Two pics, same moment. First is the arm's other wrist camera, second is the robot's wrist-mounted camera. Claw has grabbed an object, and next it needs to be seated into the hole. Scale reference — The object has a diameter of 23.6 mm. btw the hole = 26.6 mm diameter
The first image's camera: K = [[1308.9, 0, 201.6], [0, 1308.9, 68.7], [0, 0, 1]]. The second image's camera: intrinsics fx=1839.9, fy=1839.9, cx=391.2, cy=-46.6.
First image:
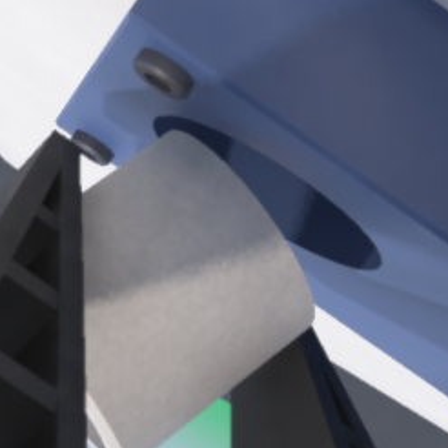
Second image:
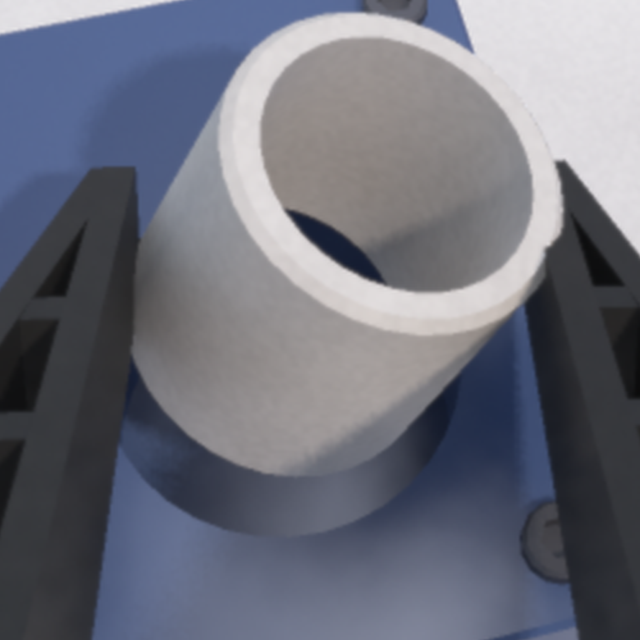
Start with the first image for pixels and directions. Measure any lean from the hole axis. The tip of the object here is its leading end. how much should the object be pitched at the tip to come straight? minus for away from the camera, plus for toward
+5°

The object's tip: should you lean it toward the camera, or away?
toward
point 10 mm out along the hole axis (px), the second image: (279, 300)

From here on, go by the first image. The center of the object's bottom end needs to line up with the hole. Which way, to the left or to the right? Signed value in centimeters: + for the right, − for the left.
0.0
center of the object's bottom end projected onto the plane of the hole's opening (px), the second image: (283, 344)
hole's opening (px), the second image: (282, 358)

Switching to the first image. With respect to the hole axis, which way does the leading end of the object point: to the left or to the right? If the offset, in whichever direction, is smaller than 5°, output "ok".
right
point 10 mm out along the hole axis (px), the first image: (210, 279)
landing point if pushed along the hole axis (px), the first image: (259, 194)
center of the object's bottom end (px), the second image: (281, 319)
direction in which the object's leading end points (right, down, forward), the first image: [0.78, -0.54, 0.31]
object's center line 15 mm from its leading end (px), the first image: (115, 320)
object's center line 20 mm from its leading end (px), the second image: (382, 182)
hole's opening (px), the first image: (264, 194)
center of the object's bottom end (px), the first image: (236, 229)

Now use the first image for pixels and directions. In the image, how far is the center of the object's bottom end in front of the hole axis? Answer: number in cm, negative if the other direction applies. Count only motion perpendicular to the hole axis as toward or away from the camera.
-0.1

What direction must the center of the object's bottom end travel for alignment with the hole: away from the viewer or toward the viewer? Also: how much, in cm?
toward, 0.1 cm
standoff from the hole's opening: 0.4 cm

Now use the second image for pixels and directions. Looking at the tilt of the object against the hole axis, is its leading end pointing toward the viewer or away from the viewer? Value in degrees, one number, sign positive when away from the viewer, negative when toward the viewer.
-2
